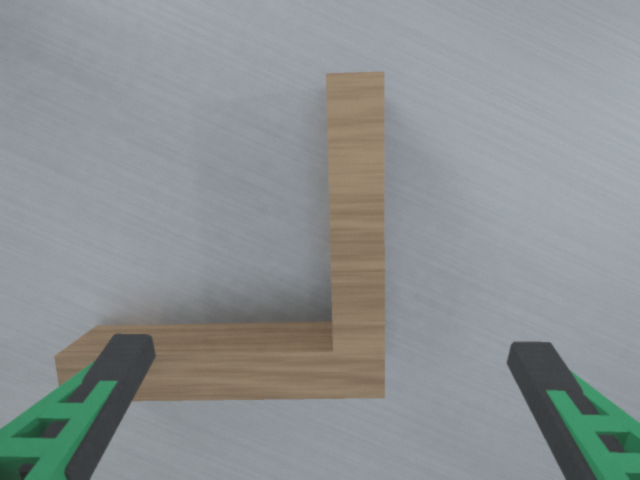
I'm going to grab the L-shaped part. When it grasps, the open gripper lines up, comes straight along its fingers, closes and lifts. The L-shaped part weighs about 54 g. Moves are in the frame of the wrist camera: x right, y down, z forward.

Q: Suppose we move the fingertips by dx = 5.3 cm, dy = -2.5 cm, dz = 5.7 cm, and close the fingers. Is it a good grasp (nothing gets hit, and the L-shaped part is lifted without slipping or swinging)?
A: No

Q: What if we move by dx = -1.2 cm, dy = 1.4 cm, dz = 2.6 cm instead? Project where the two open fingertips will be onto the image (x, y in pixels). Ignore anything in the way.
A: (145, 373) and (425, 379)

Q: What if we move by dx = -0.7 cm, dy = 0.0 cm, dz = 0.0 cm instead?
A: (123, 347) and (475, 354)

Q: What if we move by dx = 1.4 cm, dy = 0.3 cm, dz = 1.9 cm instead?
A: (233, 339) and (530, 344)

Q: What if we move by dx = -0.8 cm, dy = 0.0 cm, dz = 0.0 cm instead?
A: (118, 345) and (471, 352)
